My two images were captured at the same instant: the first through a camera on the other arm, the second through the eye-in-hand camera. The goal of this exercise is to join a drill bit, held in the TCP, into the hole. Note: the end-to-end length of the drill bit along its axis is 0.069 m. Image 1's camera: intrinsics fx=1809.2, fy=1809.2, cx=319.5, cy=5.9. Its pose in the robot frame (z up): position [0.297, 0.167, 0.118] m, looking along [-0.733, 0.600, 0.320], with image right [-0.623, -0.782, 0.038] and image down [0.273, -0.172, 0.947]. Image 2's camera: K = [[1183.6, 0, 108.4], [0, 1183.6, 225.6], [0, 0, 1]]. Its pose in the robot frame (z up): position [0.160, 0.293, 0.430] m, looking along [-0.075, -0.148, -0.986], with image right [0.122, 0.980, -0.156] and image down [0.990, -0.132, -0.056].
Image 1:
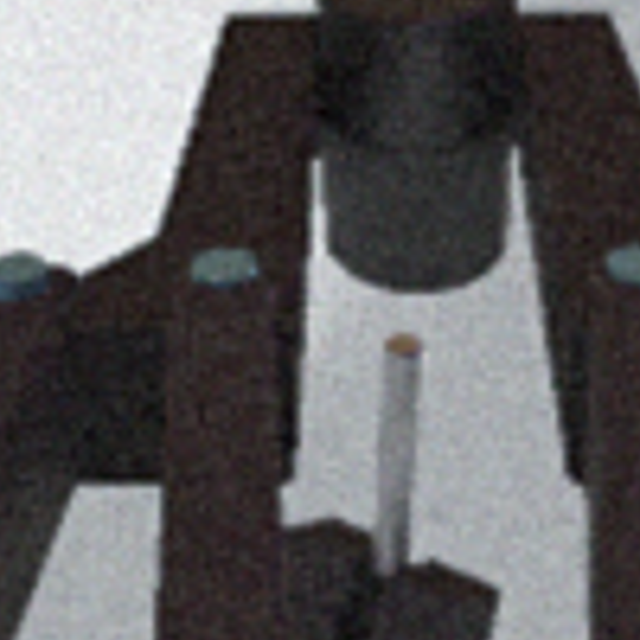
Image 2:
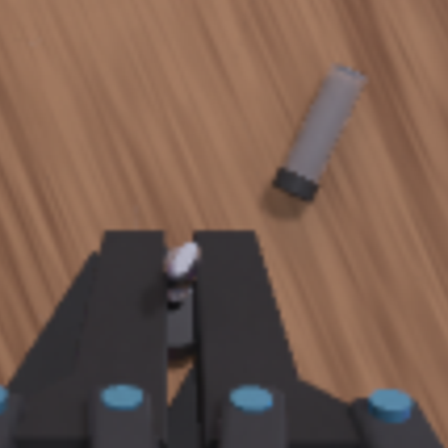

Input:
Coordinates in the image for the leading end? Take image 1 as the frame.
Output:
(404, 342)

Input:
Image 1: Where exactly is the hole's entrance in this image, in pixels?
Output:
(416, 235)

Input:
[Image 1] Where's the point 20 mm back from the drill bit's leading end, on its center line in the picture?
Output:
(394, 488)

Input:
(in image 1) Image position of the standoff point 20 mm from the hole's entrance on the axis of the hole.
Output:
(415, 374)

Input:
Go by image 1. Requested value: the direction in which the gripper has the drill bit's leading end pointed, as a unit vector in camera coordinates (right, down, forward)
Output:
[0.04, -0.91, -0.42]

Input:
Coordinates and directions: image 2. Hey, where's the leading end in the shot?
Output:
(175, 288)

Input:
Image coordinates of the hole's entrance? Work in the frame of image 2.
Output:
(169, 297)

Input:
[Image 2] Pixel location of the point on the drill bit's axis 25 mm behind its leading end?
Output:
(178, 280)

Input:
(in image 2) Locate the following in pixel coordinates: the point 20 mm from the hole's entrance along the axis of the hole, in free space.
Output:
(172, 275)

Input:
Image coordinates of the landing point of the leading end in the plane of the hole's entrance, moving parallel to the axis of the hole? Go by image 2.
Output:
(173, 303)

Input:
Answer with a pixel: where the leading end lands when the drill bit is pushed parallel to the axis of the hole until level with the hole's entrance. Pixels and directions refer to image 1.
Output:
(404, 239)

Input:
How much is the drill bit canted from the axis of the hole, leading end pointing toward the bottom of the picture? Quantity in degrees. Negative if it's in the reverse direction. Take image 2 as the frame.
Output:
-8.8

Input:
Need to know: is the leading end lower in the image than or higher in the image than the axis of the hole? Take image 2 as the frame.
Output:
lower

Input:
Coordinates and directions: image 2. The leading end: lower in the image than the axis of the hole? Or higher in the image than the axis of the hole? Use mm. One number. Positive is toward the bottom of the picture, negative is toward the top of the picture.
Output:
1.3

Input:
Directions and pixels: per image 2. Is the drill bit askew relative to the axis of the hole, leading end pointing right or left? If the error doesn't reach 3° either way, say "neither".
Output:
neither

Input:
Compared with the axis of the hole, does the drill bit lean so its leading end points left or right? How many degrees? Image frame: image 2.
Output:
1.4° right

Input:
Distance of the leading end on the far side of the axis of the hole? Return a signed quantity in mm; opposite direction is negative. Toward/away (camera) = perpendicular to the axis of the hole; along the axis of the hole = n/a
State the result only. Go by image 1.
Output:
-0.7
